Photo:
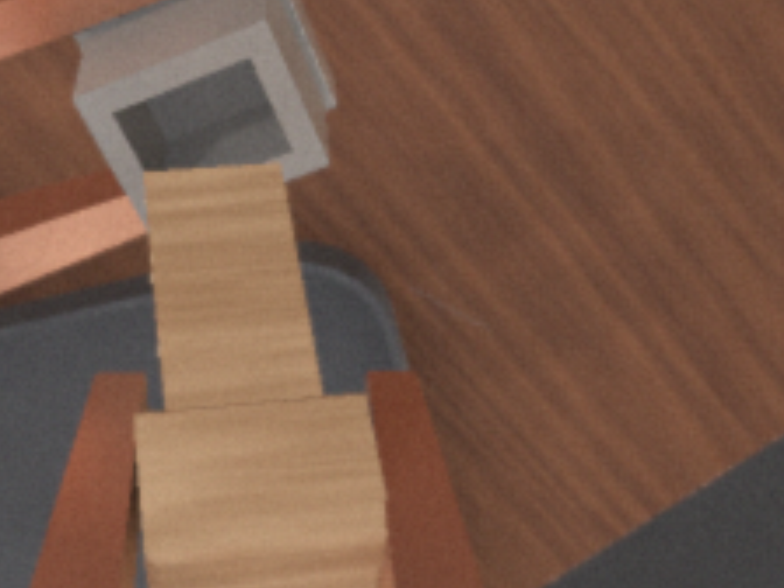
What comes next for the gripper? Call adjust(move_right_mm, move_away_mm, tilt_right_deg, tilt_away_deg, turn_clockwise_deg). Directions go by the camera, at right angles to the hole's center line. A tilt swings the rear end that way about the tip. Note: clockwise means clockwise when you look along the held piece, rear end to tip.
adjust(-1.8, -5.3, -8, -14, -23)
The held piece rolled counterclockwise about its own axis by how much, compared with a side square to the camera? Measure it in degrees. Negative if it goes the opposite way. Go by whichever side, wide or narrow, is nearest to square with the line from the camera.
-5
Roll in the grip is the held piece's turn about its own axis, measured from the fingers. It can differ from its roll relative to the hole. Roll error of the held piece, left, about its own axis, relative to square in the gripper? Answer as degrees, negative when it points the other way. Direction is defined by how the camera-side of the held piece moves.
-1
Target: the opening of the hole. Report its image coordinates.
(203, 132)
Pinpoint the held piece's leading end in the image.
(213, 201)
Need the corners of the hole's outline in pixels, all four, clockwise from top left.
(111, 113), (249, 57), (293, 151), (160, 201)
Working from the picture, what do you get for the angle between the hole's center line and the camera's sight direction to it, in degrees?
28°
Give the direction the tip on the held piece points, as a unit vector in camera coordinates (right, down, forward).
[-0.13, -0.81, 0.57]
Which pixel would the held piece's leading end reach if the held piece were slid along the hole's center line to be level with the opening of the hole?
(214, 166)
